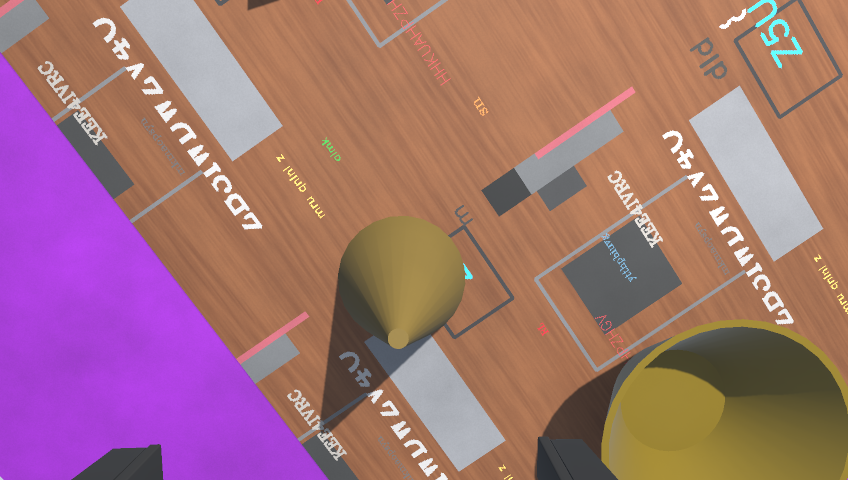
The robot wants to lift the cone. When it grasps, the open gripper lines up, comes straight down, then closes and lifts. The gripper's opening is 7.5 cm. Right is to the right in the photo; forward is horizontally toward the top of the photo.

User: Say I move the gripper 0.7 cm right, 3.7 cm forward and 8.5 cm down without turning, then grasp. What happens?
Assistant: The fingers miss it, and close on air.

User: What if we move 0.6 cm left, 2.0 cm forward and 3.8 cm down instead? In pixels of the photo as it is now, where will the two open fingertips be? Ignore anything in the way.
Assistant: (205, 317) and (480, 313)

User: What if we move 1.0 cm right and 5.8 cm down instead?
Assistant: (285, 360) and (519, 357)
